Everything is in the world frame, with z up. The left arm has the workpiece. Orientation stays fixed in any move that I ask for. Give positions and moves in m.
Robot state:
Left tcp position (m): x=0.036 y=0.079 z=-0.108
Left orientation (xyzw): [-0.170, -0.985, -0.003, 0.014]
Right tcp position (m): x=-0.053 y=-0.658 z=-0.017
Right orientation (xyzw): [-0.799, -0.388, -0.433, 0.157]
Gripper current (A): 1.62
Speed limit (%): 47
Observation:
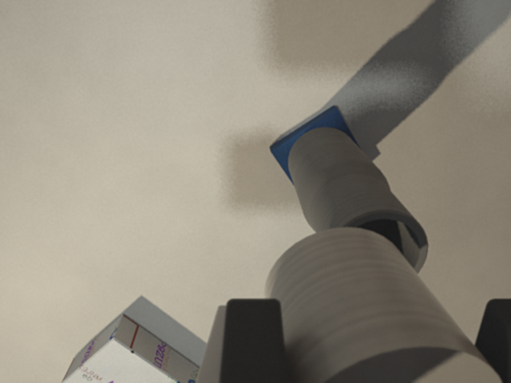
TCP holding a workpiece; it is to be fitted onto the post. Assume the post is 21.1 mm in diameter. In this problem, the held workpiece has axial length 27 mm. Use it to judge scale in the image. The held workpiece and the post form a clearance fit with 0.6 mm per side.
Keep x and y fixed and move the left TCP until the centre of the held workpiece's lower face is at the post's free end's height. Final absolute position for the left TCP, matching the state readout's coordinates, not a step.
x=0.036 y=0.079 z=-0.119
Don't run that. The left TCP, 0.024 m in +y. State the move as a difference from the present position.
x=0.000 y=0.024 z=0.000
